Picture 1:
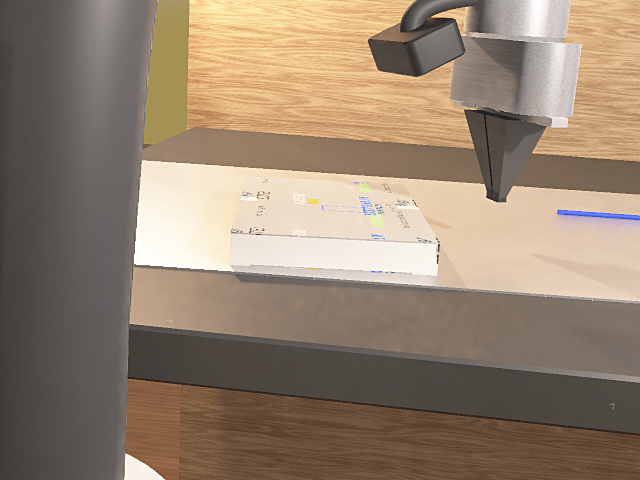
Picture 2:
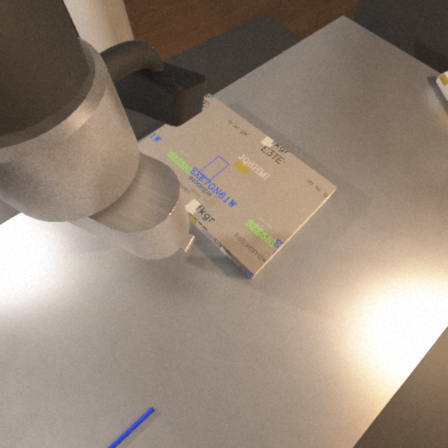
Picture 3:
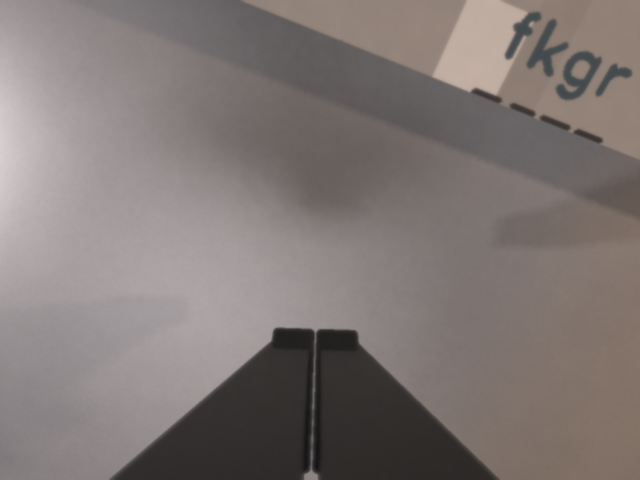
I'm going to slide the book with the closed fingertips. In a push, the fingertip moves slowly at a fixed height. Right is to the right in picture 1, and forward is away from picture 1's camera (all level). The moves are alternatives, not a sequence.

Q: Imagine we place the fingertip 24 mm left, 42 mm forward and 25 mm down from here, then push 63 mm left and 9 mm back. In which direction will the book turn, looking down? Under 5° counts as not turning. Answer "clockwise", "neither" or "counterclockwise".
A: counterclockwise

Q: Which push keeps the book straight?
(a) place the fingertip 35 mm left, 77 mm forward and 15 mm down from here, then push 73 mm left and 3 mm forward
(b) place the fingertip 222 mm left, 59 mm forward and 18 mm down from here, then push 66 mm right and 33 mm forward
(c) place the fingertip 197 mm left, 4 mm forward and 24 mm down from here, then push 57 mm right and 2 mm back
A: (c)

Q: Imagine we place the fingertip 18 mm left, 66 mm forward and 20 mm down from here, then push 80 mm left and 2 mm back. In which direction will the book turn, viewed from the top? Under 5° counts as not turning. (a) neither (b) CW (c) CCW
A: c

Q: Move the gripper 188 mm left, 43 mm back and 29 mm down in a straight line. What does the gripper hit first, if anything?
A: The book

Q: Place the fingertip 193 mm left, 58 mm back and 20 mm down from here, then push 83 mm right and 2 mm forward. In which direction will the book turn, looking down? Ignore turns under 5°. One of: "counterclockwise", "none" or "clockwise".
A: counterclockwise

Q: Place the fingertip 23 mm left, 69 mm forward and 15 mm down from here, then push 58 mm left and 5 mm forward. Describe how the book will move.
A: It slides, and turns counterclockwise by about 15° (seen from above).

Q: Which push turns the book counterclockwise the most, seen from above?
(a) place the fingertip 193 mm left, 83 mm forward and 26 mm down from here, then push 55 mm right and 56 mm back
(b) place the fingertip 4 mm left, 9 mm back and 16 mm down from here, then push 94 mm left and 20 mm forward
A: (b)

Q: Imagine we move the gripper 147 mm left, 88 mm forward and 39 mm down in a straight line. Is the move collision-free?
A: No
